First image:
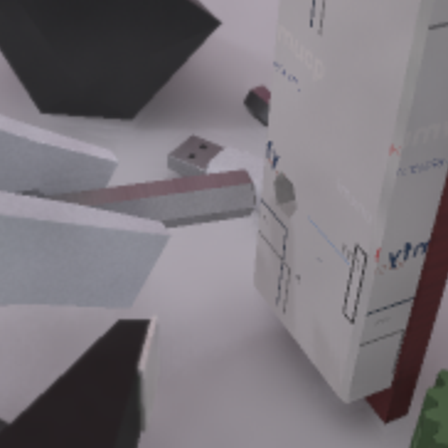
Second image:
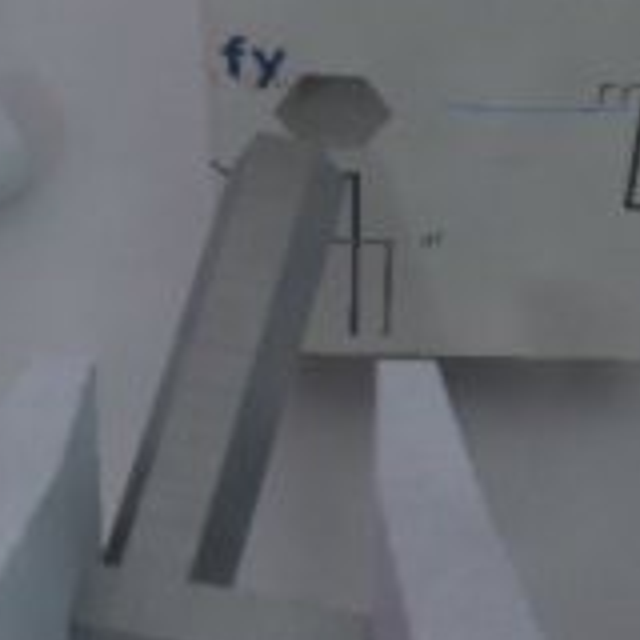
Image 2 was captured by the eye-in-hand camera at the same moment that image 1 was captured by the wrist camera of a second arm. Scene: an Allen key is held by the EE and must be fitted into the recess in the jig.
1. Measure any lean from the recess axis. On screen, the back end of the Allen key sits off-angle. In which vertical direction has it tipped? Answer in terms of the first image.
Up
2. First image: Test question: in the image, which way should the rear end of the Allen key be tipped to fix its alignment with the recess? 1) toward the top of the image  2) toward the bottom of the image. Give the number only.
2
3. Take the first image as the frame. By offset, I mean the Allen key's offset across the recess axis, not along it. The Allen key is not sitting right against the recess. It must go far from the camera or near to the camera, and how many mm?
Near to the camera, by 2 mm.
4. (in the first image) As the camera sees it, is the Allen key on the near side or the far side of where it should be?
the far side
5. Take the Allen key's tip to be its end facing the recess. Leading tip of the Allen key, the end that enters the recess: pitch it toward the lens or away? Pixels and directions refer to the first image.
Away
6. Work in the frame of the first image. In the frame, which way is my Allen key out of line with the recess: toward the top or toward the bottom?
top
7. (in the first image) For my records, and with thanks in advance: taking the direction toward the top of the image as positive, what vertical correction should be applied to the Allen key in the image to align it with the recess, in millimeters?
-2 mm
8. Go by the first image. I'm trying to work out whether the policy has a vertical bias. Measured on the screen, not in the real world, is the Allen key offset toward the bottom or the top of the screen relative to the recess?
Top
